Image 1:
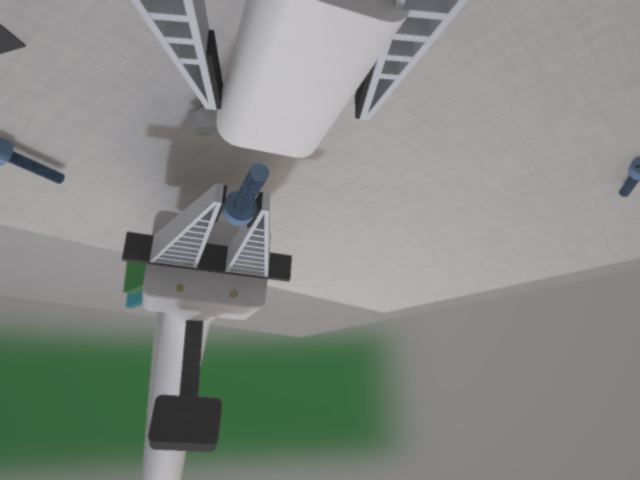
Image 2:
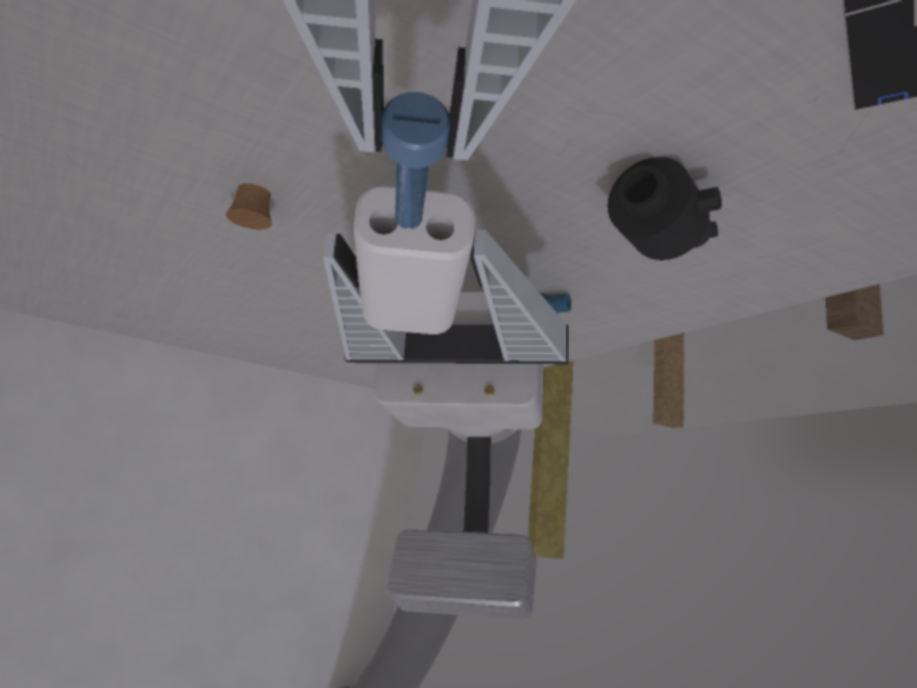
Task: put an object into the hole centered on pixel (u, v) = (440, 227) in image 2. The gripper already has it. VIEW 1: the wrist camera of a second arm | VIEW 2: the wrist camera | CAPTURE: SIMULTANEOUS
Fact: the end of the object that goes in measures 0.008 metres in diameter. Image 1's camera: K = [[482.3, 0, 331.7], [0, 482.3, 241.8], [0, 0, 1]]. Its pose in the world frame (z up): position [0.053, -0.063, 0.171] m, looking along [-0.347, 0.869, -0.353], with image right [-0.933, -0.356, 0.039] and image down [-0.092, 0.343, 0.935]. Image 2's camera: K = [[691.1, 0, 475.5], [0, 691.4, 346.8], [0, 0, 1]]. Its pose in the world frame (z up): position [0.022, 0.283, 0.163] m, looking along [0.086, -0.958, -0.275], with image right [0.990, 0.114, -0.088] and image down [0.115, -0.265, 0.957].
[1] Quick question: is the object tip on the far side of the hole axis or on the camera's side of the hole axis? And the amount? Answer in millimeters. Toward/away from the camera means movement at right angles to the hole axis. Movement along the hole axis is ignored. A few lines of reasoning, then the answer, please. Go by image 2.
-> Image 2: leading end at [408, 217], hole at [440, 227]
Image 1: leading end at [260, 171], hole at [246, 125]
Let g be the gap along the axis, d the offset away from image 2's camera, and s the offset to the right in image 2
s ≈ -9.5 mm
In image 2 it looks 1.3 mm out along the axis: 0.47 g + 0.88 d + 0.04 s = 1.3
In image 1 it looks 14.6 mm out along the axis: 0.55 g - 0.81 d + 0.22 s = 14.6
Solving: g = 18.6 mm, d = -8.0 mm
Answer: Camera's side, 8.0 mm
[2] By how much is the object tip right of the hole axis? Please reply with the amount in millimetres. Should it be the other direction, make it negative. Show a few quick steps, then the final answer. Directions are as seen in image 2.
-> Leading end at [408, 217], hole at [440, 227]
Gap along the axis ≈ 18.7 mm
Pushed straight in, it lands at [407, 247]
Its miss has a component of 31.0 px left
Scale that way ≈ 3.24 px/mm
Offset = 31.0 / 3.24 = 9.6 mm
Answer: -9.6
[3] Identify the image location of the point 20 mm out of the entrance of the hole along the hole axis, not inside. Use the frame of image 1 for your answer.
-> [236, 151]
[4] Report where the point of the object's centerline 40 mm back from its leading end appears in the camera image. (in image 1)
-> [239, 207]
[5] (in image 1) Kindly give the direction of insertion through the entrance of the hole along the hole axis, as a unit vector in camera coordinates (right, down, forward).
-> [0.36, -0.30, -0.88]
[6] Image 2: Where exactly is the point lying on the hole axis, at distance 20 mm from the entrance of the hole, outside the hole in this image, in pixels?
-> [445, 194]
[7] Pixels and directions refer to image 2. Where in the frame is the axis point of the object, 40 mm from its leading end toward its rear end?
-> [415, 132]
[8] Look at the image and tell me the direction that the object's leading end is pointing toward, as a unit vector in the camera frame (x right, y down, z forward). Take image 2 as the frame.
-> [-0.13, 0.31, 0.94]
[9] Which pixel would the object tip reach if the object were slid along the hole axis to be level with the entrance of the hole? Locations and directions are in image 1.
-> [271, 149]
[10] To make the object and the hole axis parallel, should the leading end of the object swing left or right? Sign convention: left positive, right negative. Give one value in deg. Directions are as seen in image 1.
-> 1
